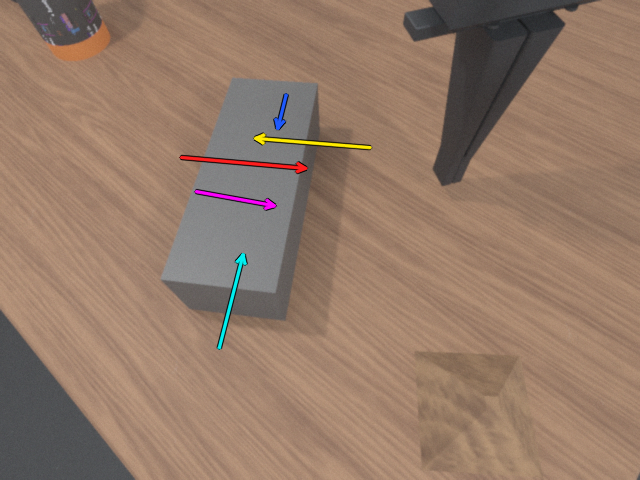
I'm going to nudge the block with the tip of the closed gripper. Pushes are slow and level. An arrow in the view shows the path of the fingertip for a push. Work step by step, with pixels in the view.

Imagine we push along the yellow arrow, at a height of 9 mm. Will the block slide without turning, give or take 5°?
Center of mass: (256, 190)
Path: (370, 147) to (255, 138)
Looking along the push, its line passes 55 mm right of the center of mass.
Pushing on the right turns it counterclockwise.
Answer: No
